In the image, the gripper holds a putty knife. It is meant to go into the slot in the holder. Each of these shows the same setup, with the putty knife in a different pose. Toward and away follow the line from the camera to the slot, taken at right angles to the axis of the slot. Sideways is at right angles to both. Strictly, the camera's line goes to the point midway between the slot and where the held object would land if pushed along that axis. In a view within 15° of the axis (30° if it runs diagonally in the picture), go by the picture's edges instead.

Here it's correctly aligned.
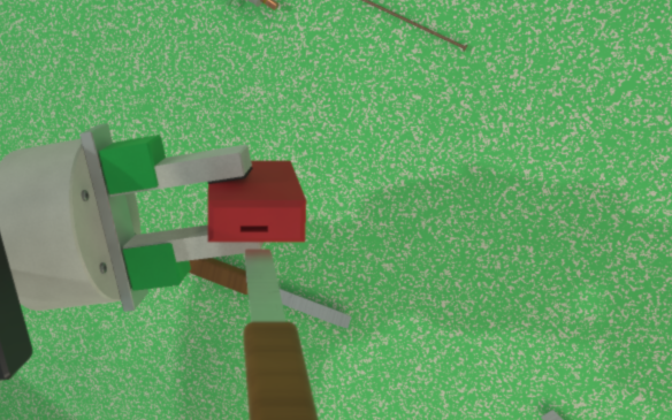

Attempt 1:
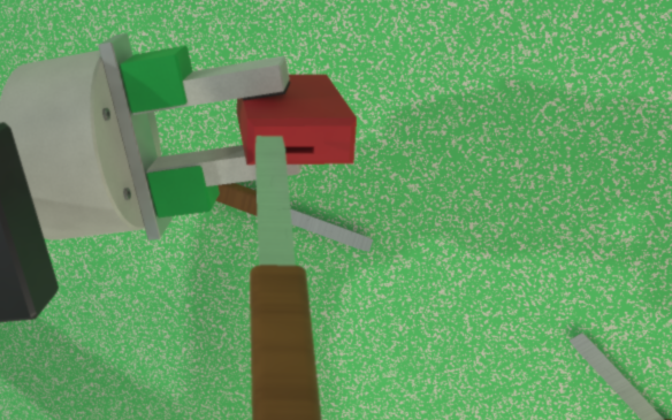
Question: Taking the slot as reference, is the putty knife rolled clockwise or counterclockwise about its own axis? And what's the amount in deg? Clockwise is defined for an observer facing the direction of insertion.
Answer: 0 degrees

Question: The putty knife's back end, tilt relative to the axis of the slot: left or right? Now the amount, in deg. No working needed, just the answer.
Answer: 8 degrees left

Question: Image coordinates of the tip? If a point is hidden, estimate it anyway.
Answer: [269, 137]

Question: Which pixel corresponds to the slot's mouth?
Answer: [298, 150]

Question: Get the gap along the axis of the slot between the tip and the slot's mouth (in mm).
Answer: 10.3

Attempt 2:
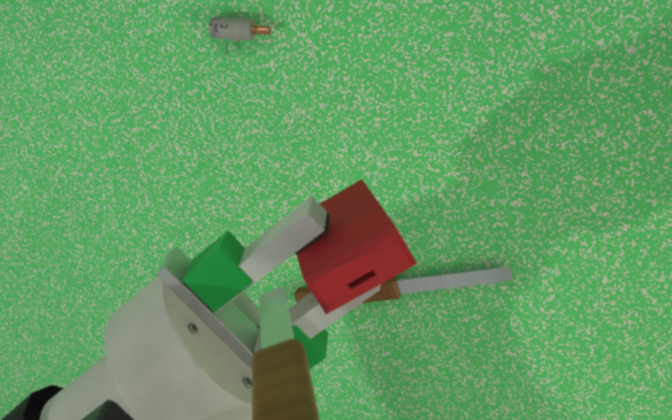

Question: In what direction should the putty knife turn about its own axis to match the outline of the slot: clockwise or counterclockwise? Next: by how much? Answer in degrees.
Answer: 11 degrees counterclockwise

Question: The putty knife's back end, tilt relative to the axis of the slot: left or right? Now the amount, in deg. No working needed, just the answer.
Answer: 0 degrees

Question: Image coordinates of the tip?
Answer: [272, 291]

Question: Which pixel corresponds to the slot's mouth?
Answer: [362, 279]

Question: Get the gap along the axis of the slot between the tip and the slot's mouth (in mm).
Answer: 1.2

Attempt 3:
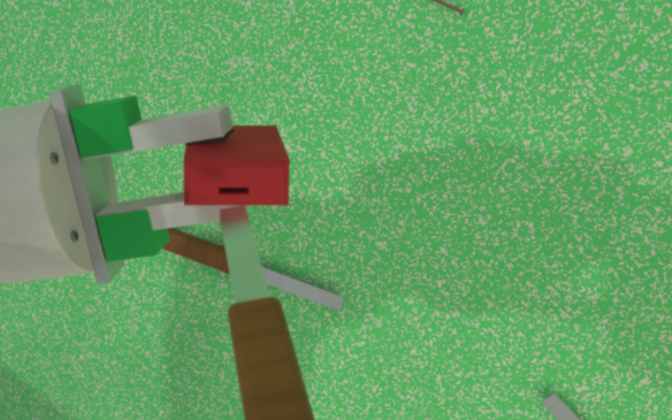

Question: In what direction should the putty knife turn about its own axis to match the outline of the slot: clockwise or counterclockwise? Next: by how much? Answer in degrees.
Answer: 9 degrees clockwise

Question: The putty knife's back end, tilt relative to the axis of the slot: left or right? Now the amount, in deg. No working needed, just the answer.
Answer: 4 degrees right

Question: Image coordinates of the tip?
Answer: [231, 208]

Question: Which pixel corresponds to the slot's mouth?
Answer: [233, 190]

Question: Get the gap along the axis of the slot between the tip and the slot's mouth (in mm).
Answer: 9.2

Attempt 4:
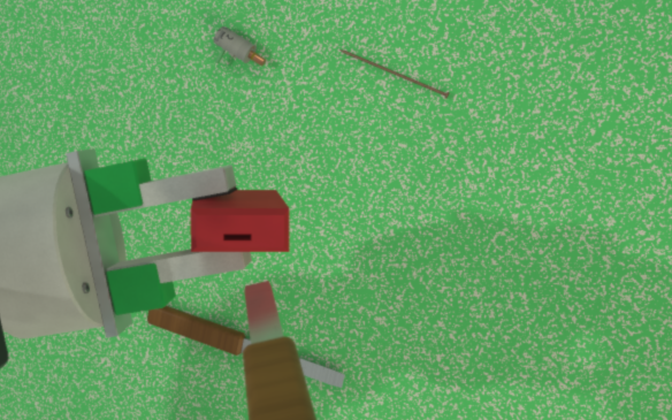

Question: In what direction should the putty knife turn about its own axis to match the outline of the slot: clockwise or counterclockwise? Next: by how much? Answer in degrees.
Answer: 13 degrees clockwise

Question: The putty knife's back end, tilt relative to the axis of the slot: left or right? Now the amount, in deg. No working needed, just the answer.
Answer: 0 degrees

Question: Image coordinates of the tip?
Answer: [257, 284]

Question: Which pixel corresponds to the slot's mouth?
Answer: [237, 237]

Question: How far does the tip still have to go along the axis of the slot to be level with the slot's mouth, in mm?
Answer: Can't tell exactly when looking along the axis: probably 5 to 38 mm. A side view would settle it.

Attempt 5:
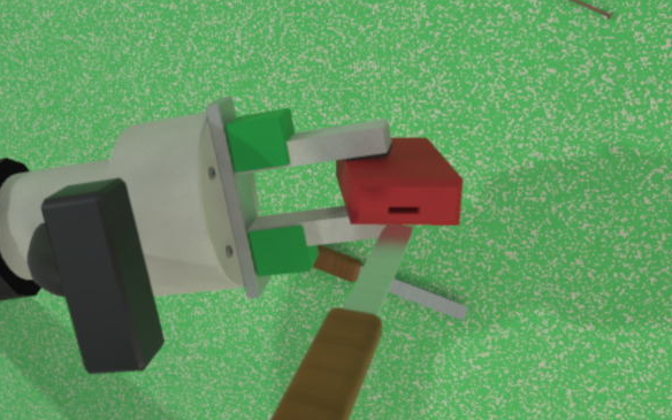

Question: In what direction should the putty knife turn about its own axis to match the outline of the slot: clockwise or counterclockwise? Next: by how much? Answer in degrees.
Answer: 1 degree counterclockwise

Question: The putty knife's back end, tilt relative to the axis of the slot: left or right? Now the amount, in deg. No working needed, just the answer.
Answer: 19 degrees left

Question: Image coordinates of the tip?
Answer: [400, 225]

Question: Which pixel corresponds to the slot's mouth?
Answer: [403, 210]

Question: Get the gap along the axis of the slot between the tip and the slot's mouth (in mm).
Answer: 9.0

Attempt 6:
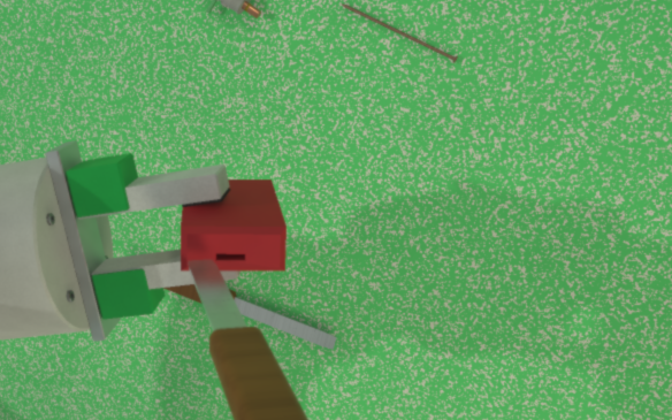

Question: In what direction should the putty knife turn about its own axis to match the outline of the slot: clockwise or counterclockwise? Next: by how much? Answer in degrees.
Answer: 0 degrees

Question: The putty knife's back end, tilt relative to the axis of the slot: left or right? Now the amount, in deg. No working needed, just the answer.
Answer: 9 degrees right

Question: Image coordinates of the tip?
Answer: [199, 260]

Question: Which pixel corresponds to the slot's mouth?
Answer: [230, 257]

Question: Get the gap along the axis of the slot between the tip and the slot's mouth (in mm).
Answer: 3.2

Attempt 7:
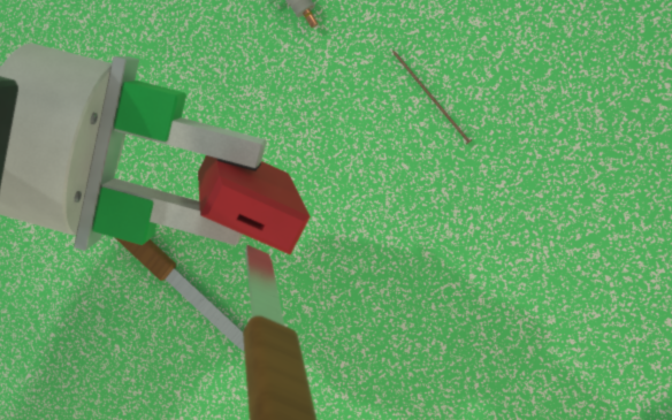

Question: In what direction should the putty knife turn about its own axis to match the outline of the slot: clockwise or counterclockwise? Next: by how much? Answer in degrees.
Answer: 0 degrees

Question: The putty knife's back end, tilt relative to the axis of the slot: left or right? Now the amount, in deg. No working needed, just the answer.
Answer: 2 degrees left

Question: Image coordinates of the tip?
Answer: [257, 249]

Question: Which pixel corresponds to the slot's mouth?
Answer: [250, 222]

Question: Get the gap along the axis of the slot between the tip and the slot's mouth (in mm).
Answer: 16.7
